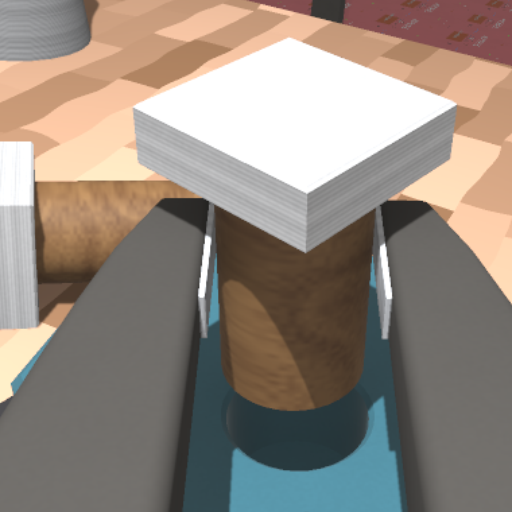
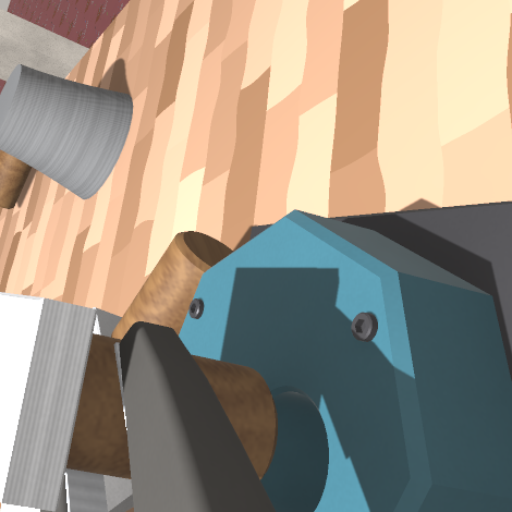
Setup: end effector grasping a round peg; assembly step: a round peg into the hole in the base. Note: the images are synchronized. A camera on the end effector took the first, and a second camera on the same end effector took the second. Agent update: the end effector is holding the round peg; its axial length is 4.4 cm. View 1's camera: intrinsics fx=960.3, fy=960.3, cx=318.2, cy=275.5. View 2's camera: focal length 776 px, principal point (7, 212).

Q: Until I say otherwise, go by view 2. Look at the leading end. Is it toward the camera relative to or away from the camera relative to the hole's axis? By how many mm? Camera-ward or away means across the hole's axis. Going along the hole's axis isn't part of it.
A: away, 3.2 mm

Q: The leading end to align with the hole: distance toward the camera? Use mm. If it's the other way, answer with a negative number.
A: +3.2

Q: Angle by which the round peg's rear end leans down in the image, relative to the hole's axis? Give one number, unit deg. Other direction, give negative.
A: -0.2

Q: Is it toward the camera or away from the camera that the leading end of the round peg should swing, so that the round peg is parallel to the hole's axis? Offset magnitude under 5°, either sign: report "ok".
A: ok
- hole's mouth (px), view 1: (297, 412)
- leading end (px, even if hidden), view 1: (292, 367)
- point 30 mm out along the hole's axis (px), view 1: (301, 252)
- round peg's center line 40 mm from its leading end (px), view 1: (296, 134)
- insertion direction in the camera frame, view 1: [-0.03, 0.79, 0.61]
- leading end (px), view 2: (244, 431)
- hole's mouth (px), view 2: (281, 456)
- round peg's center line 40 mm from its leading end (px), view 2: (22, 388)
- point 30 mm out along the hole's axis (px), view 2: (117, 426)
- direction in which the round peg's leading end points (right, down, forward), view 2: [0.94, 0.23, 0.23]
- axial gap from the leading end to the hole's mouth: 5.3 mm
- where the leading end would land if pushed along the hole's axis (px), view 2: (272, 436)
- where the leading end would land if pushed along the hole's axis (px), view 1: (292, 392)
